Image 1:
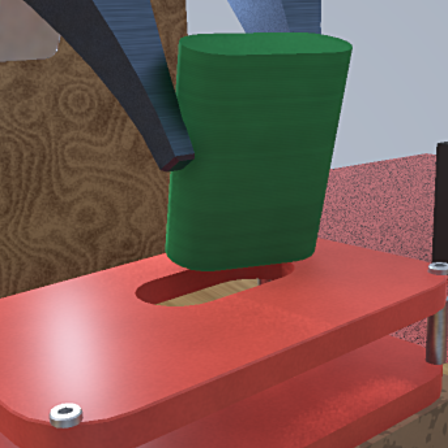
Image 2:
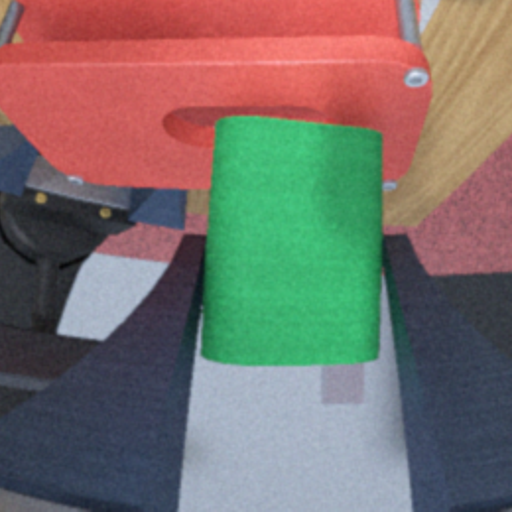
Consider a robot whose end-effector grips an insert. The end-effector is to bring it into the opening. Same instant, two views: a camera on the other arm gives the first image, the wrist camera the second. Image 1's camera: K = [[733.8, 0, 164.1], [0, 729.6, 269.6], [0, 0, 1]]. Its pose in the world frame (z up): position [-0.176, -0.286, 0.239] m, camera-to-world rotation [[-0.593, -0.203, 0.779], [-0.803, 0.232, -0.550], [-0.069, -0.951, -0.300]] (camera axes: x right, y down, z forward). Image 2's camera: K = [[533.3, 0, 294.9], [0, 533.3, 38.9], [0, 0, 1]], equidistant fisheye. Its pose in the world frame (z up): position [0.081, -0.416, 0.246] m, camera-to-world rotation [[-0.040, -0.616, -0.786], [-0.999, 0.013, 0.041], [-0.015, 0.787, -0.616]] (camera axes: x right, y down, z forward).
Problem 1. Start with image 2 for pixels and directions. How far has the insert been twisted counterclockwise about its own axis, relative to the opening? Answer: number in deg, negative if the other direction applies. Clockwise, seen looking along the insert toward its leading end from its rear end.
-19
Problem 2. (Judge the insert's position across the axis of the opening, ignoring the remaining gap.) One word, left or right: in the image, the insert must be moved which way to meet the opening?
left
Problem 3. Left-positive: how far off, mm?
-13.1 mm
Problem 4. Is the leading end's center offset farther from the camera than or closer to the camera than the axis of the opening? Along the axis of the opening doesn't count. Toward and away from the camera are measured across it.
closer
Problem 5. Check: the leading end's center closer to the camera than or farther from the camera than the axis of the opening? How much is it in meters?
closer, 0.0072 m
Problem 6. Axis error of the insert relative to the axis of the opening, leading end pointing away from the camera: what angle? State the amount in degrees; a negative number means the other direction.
-15
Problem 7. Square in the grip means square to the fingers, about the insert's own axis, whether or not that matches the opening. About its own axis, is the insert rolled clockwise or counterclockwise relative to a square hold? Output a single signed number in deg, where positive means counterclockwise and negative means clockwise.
-16
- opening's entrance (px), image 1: (217, 278)
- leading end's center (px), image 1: (241, 248)
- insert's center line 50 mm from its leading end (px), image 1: (264, 62)
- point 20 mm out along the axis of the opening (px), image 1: (213, 201)
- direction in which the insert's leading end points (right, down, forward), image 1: [-0.06, 0.86, 0.51]
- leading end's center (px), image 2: (301, 131)
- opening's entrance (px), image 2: (248, 129)
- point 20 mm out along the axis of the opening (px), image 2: (243, 201)
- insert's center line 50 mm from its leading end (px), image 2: (292, 338)
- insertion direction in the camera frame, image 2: [0.01, -0.79, 0.62]
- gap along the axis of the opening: 0.0039 m
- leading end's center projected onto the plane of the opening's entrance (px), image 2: (301, 117)
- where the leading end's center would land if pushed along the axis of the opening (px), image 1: (241, 262)
